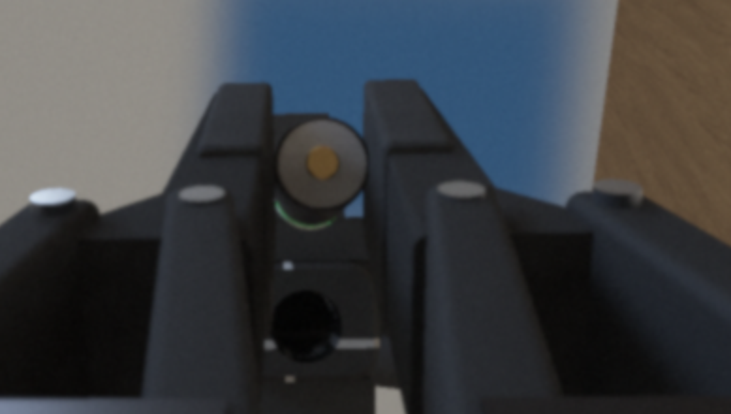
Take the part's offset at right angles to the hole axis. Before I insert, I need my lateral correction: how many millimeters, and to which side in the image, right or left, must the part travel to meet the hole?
0.6 mm, left
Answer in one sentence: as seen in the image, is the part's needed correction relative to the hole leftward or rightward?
Its needed correction is leftward.
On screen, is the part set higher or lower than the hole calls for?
higher
